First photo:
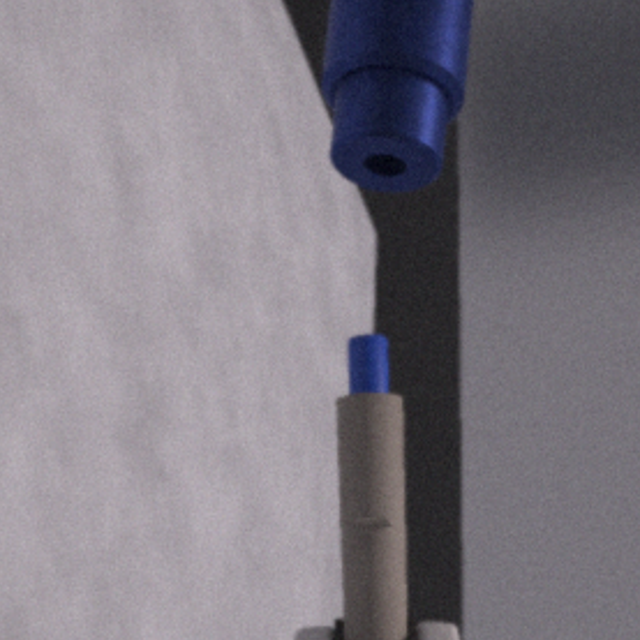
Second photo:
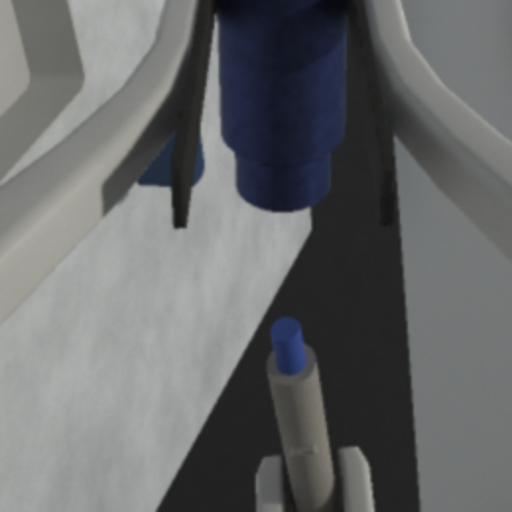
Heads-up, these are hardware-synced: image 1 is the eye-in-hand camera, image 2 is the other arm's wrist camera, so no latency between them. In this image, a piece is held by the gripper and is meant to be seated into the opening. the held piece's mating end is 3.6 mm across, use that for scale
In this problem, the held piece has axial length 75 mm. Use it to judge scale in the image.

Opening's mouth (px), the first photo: (385, 166)
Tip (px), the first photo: (367, 339)
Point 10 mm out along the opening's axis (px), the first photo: (374, 265)
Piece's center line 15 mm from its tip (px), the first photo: (371, 504)
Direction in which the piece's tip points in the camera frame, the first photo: [-0.03, -1.00, 0.08]
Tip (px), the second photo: (285, 328)
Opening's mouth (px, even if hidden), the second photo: (283, 184)
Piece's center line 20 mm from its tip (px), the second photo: (305, 444)
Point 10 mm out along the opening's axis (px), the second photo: (283, 257)
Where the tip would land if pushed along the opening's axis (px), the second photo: (284, 197)
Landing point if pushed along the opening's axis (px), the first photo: (386, 153)
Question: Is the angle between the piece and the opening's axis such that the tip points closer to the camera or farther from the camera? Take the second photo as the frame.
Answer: Closer
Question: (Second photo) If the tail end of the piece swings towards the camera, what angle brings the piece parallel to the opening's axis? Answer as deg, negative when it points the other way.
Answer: 4.8
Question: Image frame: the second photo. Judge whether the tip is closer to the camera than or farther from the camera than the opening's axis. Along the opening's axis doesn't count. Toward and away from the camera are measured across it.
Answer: Closer
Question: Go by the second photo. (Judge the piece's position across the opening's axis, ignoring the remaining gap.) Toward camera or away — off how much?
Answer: 2 mm toward the camera.
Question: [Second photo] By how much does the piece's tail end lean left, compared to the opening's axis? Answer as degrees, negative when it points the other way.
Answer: -7.3
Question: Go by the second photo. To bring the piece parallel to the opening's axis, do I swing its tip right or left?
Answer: Right
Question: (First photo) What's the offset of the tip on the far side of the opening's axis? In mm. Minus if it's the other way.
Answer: -2
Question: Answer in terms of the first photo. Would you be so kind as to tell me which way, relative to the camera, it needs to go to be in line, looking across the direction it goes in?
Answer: Away from the camera
